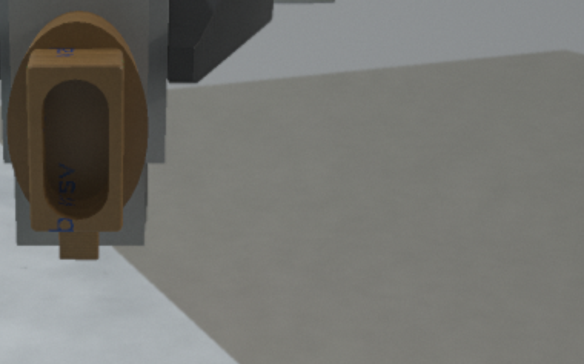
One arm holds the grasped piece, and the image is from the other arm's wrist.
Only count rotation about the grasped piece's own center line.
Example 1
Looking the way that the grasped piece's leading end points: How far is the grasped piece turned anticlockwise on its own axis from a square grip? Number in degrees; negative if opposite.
0.2
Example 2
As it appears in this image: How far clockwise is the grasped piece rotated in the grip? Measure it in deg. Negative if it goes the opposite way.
0.2
